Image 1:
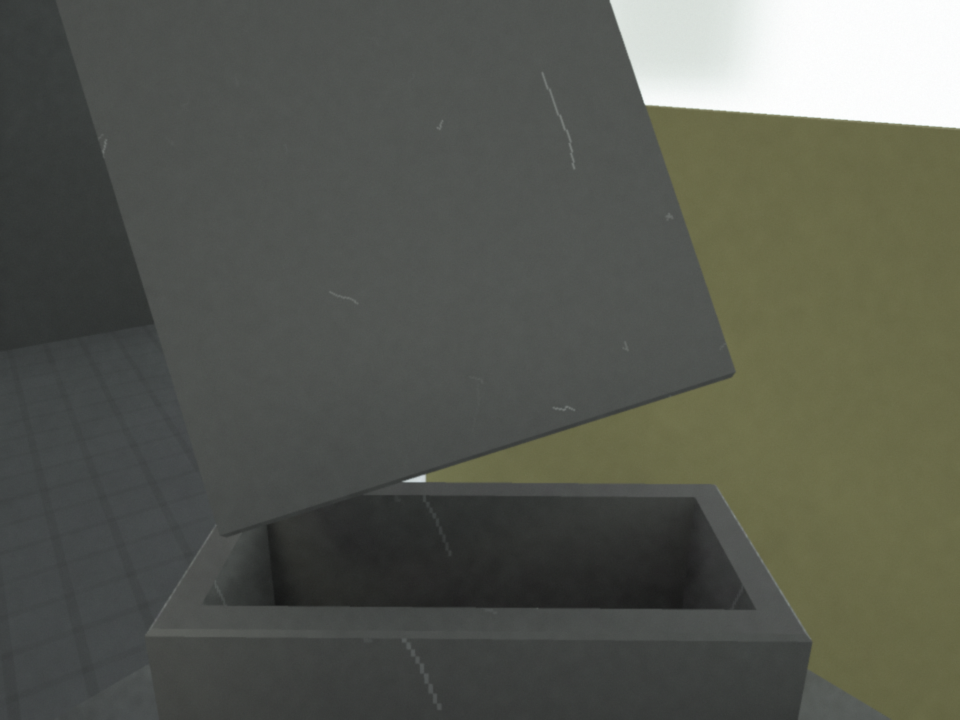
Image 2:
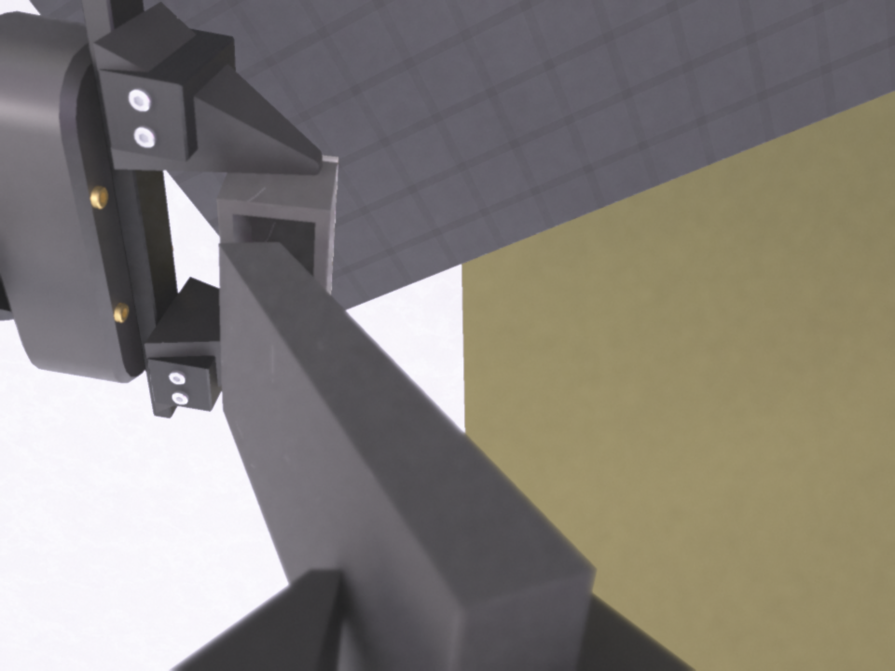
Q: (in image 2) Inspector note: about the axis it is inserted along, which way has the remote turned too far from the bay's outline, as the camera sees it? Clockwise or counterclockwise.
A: clockwise
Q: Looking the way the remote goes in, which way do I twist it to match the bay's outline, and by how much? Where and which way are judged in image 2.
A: Counterclockwise, 2°
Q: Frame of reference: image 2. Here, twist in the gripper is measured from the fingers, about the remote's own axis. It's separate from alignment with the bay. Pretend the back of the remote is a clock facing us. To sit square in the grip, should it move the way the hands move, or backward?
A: It should move backward, 5°.
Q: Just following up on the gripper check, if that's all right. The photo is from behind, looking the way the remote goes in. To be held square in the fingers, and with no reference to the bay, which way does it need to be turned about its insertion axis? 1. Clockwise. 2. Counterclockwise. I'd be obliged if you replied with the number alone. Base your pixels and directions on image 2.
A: 2
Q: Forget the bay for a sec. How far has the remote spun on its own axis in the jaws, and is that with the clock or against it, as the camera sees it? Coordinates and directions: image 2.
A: 5 degrees with the clock
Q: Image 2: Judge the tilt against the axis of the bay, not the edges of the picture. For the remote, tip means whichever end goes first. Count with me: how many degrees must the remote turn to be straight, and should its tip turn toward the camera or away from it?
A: 23 degrees, toward the camera.
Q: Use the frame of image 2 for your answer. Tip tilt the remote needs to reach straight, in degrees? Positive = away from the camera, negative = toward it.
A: -23°
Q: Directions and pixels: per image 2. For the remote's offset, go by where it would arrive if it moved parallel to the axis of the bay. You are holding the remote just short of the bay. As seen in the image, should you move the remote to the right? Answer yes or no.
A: Yes
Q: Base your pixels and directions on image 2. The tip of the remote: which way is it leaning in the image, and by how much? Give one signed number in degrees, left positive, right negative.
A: 16°
